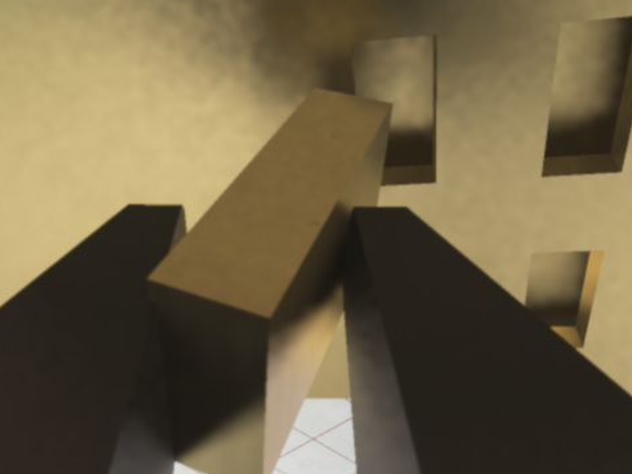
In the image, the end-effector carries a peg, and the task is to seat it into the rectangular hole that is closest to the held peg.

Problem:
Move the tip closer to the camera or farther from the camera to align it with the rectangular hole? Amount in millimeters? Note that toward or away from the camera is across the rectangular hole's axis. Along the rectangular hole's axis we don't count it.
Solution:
Closer, 2.4 mm
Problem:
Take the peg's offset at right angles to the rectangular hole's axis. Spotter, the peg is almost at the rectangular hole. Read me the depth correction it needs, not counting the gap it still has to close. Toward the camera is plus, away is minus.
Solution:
+2.4 mm
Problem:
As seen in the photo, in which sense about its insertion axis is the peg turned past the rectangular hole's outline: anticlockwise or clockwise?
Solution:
clockwise
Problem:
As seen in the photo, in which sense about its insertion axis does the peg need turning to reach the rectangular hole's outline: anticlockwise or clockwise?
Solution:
anticlockwise
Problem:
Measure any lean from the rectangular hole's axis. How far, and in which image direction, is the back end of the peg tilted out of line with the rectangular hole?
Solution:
16° to the left
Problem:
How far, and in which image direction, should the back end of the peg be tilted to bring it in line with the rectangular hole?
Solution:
16° to the right
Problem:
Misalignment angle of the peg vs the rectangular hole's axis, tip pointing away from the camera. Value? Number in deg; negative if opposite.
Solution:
6
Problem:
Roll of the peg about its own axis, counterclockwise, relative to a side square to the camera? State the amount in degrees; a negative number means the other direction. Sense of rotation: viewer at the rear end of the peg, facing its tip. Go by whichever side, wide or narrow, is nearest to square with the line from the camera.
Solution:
21
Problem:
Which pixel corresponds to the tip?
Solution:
[344, 172]
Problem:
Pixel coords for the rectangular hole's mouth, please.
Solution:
[396, 117]
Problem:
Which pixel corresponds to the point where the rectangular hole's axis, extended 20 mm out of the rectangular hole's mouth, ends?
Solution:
[412, 253]
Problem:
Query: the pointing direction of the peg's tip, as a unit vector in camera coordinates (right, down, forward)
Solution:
[0.37, -0.49, 0.79]
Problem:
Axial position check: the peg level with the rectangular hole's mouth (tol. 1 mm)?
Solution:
No
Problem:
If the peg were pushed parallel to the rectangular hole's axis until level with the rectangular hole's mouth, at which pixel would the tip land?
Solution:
[344, 141]
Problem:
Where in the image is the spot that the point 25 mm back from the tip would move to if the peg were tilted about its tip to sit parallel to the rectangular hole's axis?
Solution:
[341, 397]
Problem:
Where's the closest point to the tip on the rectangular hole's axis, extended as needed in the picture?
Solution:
[400, 148]
